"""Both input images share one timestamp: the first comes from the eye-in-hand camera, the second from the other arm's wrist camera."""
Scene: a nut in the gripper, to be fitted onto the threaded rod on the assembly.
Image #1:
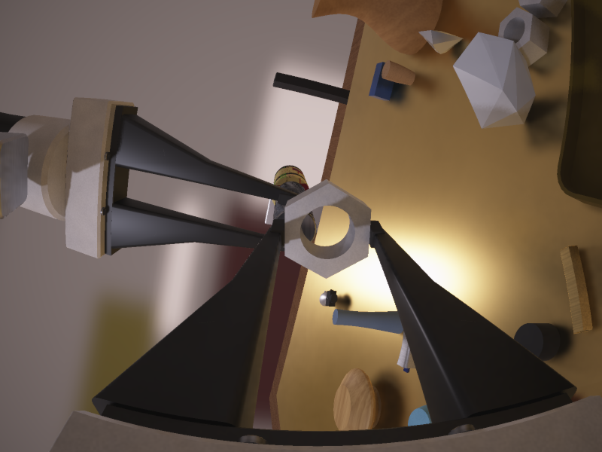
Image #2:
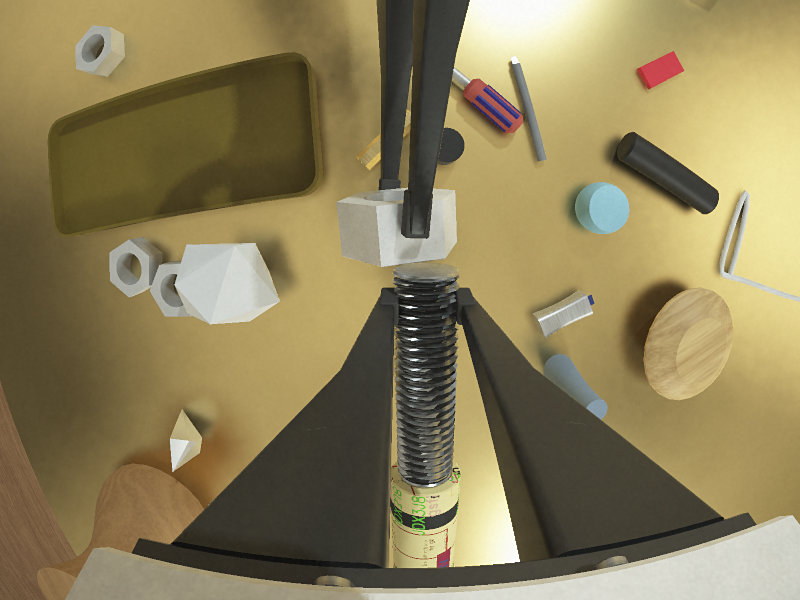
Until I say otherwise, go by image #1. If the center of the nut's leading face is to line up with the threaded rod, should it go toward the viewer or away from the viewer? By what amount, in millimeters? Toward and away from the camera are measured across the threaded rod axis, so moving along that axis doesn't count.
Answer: 1 mm away
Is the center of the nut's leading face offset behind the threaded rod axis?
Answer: no
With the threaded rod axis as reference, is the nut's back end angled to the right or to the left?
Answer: left
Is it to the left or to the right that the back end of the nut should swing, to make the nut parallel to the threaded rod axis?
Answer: right
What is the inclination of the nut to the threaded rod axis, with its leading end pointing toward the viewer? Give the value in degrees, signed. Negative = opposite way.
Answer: -5
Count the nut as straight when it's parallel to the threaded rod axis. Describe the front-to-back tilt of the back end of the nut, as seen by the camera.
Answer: Leaning toward the camera
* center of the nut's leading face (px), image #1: (325, 222)
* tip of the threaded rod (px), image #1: (294, 229)
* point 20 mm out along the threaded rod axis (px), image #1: (295, 243)
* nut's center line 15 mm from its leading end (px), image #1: (326, 230)
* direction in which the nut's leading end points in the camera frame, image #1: [0.02, -0.23, 0.97]
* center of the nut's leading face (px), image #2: (401, 249)
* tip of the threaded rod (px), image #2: (425, 269)
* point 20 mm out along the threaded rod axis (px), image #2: (425, 211)
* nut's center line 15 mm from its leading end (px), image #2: (398, 209)
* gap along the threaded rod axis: 5 mm
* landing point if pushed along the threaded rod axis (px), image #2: (401, 261)
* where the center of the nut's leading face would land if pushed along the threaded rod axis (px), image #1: (324, 220)
